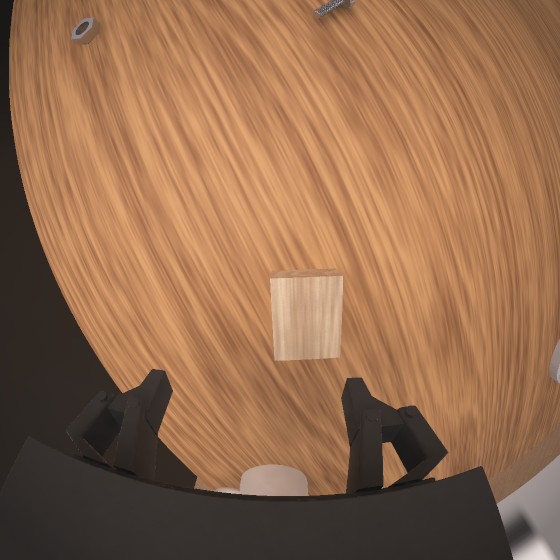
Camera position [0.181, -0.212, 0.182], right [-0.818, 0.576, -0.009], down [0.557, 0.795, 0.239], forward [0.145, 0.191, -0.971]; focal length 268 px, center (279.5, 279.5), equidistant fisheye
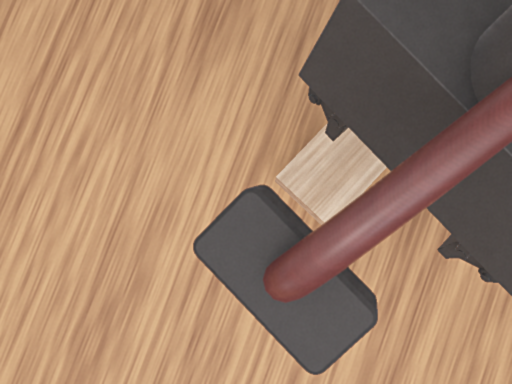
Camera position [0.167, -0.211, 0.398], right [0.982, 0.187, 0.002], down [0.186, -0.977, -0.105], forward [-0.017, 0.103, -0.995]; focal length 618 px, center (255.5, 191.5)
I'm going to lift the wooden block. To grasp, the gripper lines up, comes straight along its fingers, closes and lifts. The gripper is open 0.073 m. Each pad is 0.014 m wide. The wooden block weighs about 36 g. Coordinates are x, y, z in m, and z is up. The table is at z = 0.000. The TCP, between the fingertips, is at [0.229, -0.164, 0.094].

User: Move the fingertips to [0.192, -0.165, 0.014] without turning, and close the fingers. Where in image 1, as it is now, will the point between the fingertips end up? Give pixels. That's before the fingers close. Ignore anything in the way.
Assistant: [309, 284]

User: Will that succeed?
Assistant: Yes.

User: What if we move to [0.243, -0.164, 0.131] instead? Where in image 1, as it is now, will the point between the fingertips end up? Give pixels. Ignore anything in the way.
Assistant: [208, 471]

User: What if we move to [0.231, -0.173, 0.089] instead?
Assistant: [236, 368]

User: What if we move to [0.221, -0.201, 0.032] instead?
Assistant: [236, 271]

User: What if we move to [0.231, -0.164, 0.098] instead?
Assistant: [247, 397]

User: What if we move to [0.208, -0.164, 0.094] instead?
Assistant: [295, 365]

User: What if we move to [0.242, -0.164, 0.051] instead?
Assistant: [242, 353]

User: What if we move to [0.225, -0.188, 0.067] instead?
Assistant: [234, 312]

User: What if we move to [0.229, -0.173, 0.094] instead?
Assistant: [240, 373]
